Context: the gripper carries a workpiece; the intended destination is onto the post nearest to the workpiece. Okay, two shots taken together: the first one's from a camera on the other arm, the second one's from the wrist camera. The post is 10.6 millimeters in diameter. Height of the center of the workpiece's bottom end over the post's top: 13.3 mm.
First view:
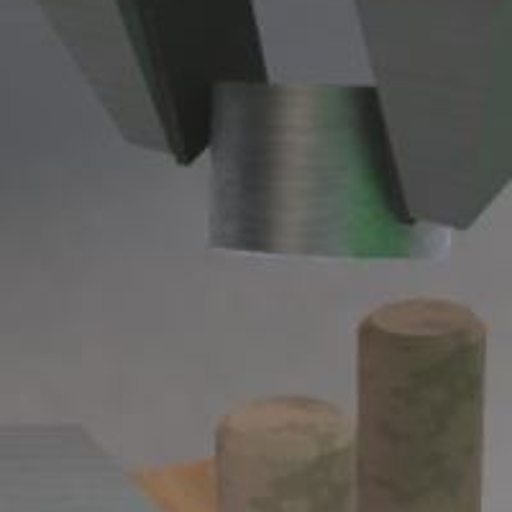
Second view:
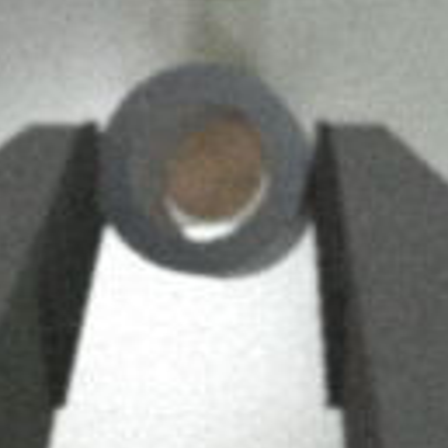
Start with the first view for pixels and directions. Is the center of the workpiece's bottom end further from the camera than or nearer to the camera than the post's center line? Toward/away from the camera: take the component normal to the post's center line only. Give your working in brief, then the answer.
Leading end at (325, 253), post at (285, 417)
Gap along the axis ≈ 13.3 mm
Pushed straight on, it lands at (326, 422)
Its miss has a component of 5.8 px nearer to the camera
Scale that way ≈ 5.43 px/mm
Offset = 5.8 / 5.43 = 1.1 mm
Final answer: nearer

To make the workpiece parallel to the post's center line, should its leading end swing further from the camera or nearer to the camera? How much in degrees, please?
16° further
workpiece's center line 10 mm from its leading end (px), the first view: (334, 111)
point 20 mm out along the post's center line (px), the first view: (280, 159)
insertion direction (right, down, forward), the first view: [0.08, 0.90, 0.43]
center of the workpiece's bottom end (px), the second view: (226, 184)
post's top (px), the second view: (209, 172)
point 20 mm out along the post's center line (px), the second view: (181, 206)
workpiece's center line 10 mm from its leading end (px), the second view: (202, 170)
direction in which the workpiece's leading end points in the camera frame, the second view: [0.16, 0.13, 0.98]
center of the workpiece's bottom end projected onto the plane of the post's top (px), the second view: (239, 163)

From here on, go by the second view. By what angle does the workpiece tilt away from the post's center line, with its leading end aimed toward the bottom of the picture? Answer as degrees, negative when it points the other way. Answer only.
15

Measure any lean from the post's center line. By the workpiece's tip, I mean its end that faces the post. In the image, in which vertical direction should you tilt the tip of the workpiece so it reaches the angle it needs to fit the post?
Up

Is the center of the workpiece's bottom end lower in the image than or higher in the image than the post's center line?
higher

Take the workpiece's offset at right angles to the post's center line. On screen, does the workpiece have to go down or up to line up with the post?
Down
